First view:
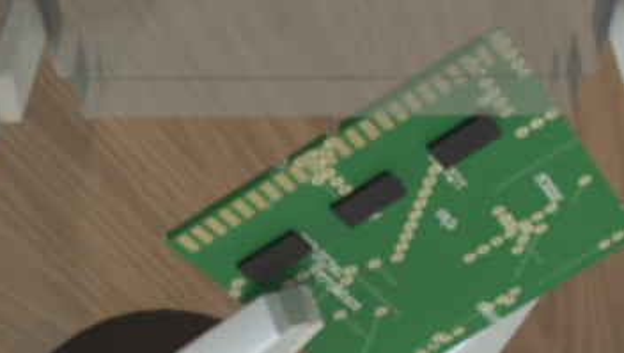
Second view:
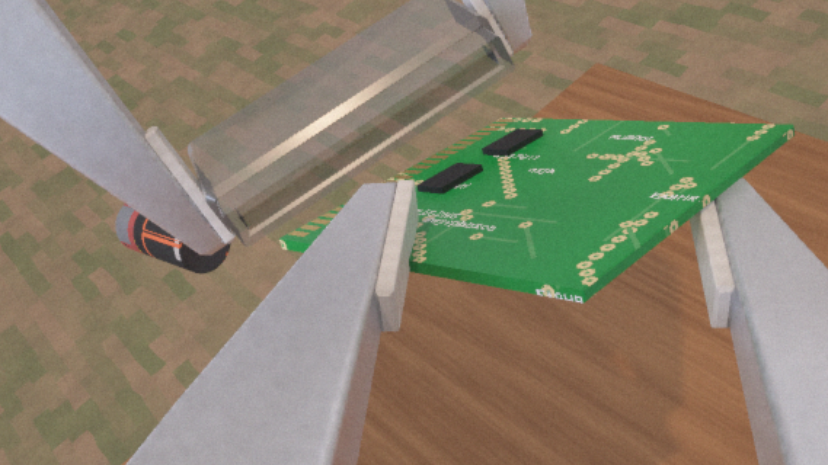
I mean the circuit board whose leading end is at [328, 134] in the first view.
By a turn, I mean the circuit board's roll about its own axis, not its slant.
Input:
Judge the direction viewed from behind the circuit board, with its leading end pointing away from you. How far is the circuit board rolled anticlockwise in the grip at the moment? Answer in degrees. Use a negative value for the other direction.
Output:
17

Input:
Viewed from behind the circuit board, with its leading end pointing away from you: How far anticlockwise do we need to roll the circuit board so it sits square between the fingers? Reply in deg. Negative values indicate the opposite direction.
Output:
-17

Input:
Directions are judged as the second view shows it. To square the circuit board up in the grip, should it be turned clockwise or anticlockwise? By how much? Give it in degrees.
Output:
17 deg clockwise

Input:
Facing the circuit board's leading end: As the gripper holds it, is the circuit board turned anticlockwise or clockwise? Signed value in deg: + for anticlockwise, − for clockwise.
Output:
-17
